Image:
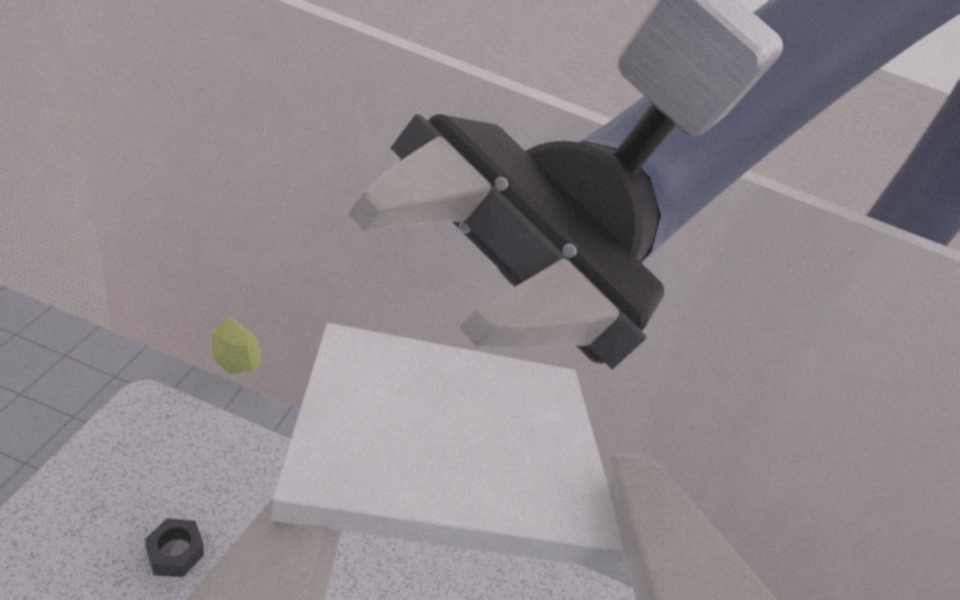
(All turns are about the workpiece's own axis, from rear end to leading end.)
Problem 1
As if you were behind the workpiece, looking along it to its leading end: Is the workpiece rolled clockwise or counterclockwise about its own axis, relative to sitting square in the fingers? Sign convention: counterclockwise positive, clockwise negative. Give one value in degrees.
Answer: -15
